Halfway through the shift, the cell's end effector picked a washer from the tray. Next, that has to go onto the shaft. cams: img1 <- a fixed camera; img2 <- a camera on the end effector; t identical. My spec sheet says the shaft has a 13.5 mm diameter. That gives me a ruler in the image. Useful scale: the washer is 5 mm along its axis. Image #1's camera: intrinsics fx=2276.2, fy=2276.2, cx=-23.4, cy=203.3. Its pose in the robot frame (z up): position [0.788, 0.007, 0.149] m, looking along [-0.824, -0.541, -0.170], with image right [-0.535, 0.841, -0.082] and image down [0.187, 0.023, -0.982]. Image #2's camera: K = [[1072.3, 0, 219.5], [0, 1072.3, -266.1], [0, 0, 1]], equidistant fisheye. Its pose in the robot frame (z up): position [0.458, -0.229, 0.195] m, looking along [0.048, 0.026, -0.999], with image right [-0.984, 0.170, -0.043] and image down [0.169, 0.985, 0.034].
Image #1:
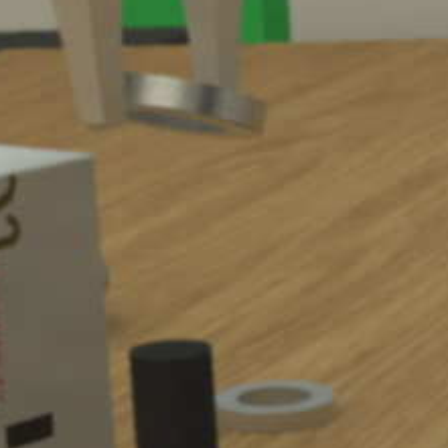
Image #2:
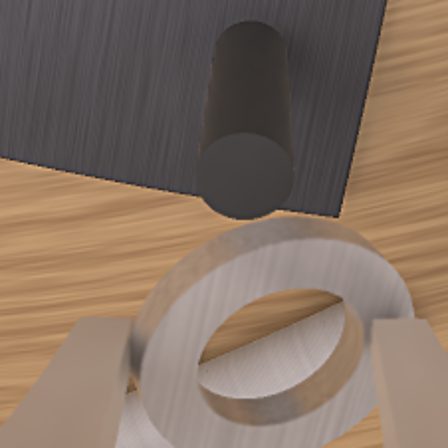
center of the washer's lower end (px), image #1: (172, 121)
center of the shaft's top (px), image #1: (170, 349)
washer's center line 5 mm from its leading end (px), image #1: (177, 90)
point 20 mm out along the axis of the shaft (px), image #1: (161, 228)
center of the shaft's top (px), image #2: (244, 177)
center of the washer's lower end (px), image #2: (266, 333)
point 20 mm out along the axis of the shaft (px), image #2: (241, 247)
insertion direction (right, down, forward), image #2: [0.04, -0.03, 1.00]
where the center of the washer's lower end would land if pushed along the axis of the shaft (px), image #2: (266, 185)
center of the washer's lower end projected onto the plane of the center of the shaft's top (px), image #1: (187, 345)

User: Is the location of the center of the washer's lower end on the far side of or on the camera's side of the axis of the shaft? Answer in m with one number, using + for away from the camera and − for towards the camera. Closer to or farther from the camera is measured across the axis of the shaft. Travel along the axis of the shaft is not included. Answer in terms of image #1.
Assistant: 0.0016

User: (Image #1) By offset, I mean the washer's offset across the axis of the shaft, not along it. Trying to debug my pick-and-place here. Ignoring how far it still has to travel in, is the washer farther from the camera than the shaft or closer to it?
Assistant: Farther

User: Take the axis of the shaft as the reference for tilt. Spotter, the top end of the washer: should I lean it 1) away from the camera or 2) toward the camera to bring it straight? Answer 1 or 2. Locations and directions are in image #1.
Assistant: 2

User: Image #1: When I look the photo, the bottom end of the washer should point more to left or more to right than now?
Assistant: right

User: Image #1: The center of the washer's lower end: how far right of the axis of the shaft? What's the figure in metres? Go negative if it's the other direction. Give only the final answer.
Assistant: 0.0029

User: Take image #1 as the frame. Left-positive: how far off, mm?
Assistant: -2.9 mm

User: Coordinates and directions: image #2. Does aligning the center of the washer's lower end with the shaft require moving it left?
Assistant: yes

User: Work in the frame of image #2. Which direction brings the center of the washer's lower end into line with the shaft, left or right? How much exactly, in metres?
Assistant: left, 0.0031 m

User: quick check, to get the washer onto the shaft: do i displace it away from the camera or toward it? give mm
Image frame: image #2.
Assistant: toward the camera, 1.2 mm
